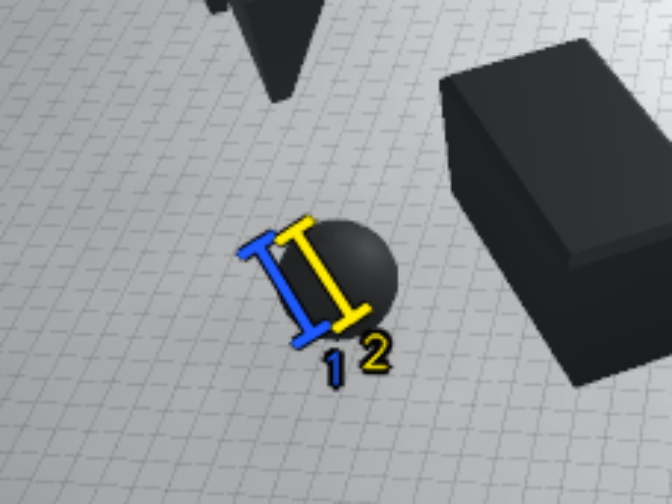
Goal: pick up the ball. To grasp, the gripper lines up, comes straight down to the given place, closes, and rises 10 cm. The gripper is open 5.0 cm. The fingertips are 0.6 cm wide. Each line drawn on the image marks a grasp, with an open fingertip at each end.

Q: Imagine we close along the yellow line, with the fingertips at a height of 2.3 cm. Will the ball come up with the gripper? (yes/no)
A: yes
